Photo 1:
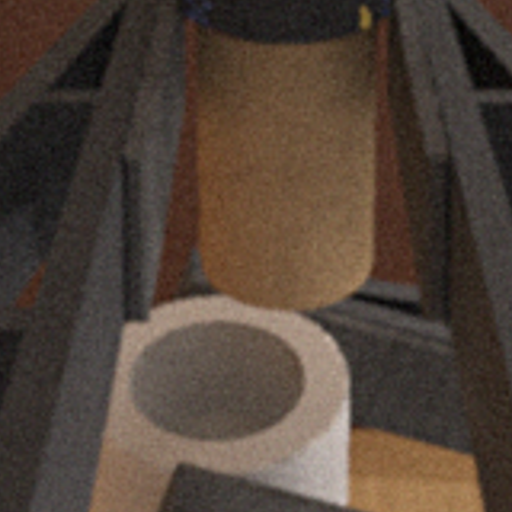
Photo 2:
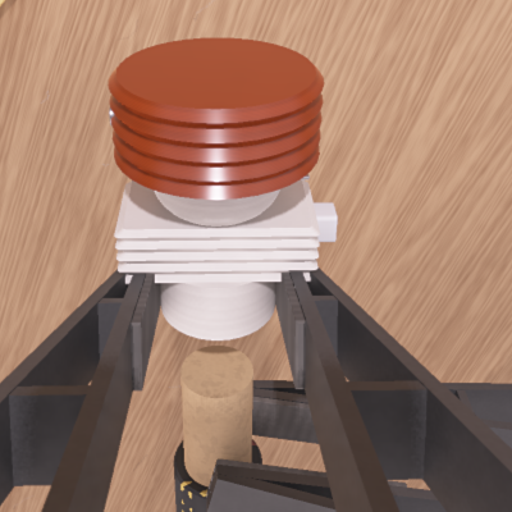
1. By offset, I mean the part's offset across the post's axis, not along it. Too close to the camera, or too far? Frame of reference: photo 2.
Too far.
